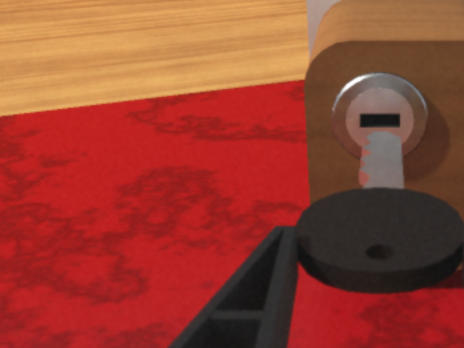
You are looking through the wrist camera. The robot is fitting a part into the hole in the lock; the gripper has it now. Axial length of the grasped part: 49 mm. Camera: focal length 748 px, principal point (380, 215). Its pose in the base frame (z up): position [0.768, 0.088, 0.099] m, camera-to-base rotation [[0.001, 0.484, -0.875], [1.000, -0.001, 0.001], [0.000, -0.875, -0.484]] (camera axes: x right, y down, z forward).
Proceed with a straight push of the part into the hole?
Yes. It's lined up and straight, so slide it straight in.
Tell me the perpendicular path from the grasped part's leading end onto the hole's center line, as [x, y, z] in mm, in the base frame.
[0.0, 0.0, 0.0]
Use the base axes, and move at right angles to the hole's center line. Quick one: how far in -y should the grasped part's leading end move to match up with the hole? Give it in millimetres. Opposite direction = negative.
0.0
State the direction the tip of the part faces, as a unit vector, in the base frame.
[-1.00, 0.00, 0.00]
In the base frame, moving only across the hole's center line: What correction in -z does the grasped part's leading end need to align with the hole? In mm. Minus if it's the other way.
0.0
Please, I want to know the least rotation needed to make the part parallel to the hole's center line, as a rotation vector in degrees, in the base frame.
[0, 0, 0]
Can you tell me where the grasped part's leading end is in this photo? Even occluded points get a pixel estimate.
(380, 137)
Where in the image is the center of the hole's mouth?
(379, 120)
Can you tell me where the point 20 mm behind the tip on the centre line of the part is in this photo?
(380, 184)
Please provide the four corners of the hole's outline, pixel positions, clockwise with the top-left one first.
(359, 113), (400, 113), (400, 127), (359, 127)
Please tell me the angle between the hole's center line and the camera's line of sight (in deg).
22
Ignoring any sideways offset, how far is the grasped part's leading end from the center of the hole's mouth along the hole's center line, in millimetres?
8.8 mm
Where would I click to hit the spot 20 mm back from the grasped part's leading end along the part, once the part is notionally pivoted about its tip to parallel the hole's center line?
(380, 184)
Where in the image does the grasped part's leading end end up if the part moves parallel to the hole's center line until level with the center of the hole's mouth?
(380, 120)
